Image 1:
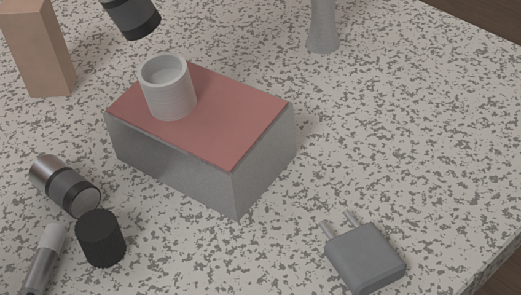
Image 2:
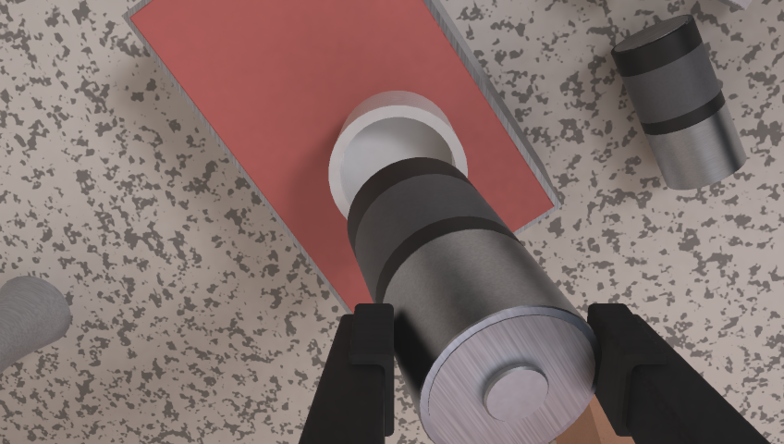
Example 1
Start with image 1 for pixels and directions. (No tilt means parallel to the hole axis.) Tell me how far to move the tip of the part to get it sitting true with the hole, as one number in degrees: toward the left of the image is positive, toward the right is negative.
14°
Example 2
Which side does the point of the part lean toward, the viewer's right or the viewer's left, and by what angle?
The viewer's right, 14°
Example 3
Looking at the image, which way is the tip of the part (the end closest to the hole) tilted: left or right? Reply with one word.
right
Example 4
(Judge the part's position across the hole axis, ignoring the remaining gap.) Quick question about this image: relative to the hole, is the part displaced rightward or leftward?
It's displaced leftward.
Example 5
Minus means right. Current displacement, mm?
2.6 mm
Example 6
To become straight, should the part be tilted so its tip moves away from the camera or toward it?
It should be tilted so its tip moves away from the camera.
